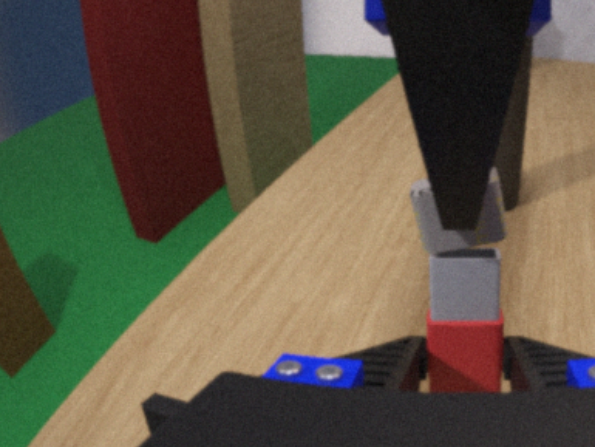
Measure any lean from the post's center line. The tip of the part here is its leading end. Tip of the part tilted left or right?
Right
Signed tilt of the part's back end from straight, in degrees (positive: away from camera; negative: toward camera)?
-9°
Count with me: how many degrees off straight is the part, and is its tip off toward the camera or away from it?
9 degrees, away from the camera.
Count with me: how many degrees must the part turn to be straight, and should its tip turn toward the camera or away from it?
9 degrees, toward the camera.
